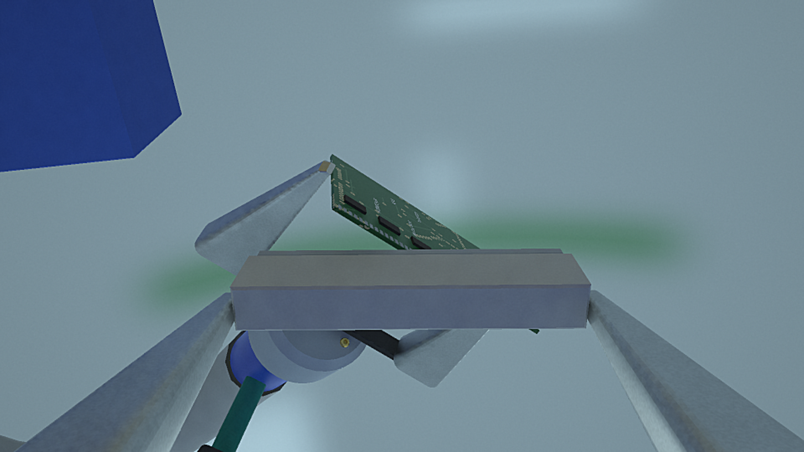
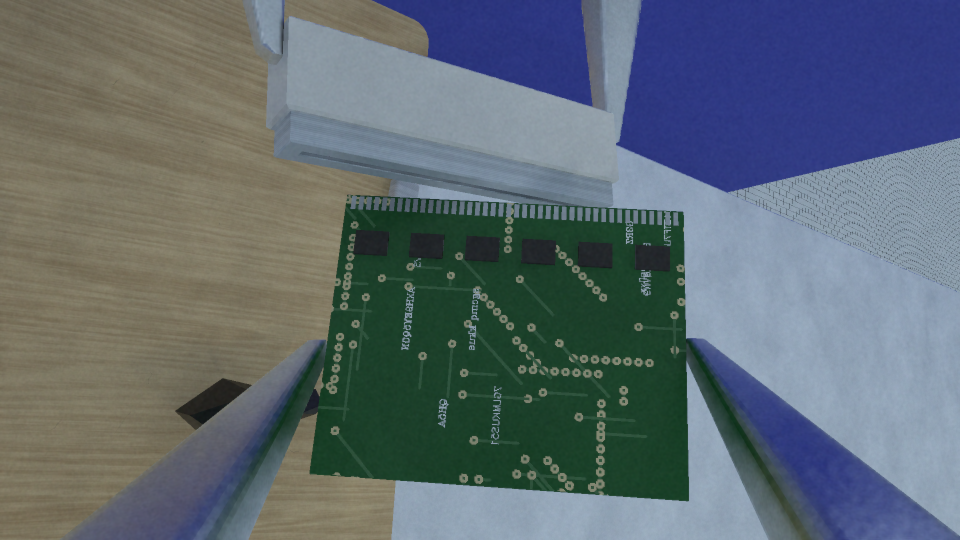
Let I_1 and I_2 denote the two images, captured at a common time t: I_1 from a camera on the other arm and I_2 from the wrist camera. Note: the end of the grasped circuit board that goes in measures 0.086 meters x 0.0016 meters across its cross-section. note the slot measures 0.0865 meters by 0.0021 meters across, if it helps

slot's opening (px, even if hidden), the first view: [409, 264]
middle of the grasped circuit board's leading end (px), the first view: [442, 274]
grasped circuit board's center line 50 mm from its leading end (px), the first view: [419, 223]
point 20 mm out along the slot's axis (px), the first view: [409, 240]
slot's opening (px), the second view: [464, 184]
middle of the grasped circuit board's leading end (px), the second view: [513, 203]
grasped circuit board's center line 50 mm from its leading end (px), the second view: [501, 400]
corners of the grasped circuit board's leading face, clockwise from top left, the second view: [355, 194], [675, 210], [673, 213], [356, 197]
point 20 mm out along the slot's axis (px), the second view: [466, 260]
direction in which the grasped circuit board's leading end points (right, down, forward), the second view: [0.07, -0.95, 0.30]
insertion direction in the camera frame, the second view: [-0.03, -0.97, 0.22]
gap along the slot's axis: 5.2 mm
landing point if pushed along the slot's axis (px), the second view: [512, 184]
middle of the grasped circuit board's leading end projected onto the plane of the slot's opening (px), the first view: [443, 281]
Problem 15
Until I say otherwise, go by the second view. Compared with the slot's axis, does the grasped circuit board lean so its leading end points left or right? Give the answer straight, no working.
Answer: right
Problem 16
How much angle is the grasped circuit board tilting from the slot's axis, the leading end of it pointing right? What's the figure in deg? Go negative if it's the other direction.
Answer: 6
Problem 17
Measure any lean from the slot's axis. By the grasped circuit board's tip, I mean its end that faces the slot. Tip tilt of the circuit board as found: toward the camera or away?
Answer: As found, the tip is tilted 5° away from the camera.
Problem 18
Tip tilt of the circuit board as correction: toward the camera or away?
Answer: As correction, the tip should be tilted 5° toward the camera.
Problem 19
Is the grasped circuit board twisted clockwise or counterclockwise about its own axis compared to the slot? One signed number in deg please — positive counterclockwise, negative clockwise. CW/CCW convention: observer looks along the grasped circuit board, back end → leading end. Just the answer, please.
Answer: 36
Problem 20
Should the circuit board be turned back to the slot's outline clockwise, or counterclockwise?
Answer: clockwise
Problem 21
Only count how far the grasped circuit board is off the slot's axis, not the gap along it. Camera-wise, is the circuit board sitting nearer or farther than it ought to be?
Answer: farther
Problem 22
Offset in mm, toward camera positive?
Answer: -1.4 mm
